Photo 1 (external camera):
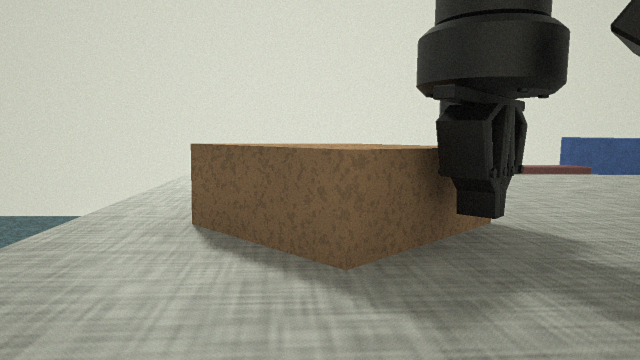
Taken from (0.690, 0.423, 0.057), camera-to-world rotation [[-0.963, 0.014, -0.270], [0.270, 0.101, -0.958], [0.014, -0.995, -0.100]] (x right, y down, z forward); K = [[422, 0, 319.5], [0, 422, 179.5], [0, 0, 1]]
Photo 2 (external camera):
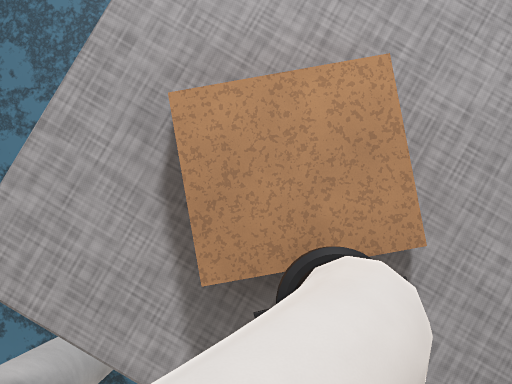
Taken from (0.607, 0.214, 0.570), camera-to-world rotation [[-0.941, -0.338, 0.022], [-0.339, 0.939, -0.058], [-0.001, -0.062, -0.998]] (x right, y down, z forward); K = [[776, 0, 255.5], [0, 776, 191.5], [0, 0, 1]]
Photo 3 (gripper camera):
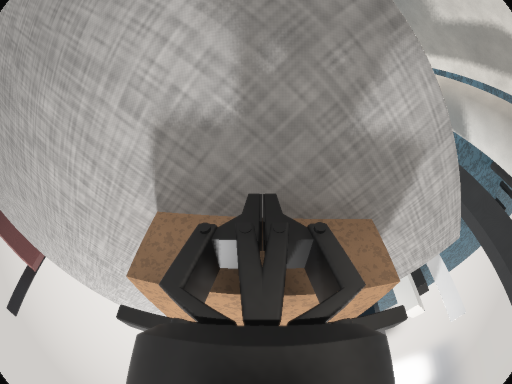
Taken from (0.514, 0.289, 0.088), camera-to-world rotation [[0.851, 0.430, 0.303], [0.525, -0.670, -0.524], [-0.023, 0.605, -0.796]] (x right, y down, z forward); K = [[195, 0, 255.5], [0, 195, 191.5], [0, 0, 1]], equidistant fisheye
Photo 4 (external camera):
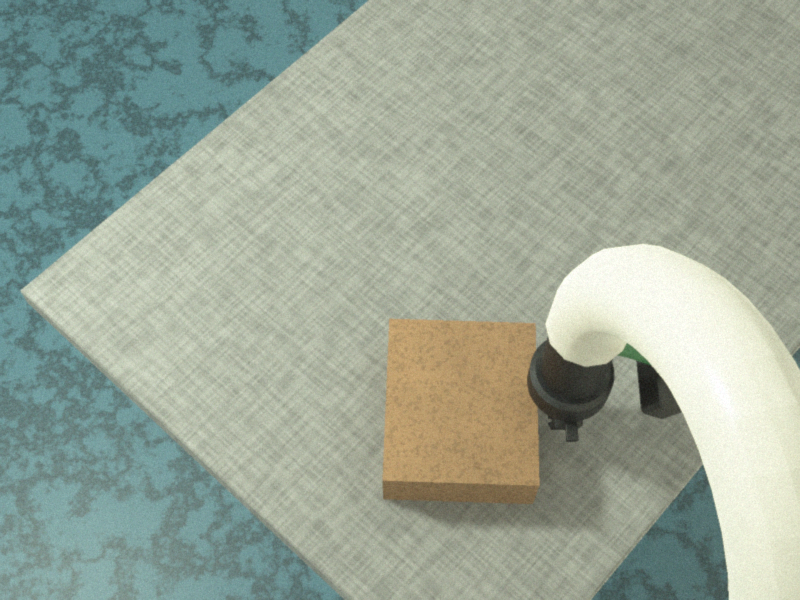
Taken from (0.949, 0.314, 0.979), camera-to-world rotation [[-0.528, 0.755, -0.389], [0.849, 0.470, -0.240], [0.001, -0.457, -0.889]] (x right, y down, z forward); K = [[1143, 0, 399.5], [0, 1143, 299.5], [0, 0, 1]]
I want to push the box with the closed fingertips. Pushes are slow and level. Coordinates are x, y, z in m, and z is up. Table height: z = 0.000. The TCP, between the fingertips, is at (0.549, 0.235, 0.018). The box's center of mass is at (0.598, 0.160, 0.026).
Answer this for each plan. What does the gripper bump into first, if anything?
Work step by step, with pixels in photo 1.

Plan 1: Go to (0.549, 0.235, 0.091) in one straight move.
Path of the gripper's tip: (480, 214) to (487, 73)
Height above the table: 0.018 m to 0.091 m
Nothing is in the way.
Answer: Nothing
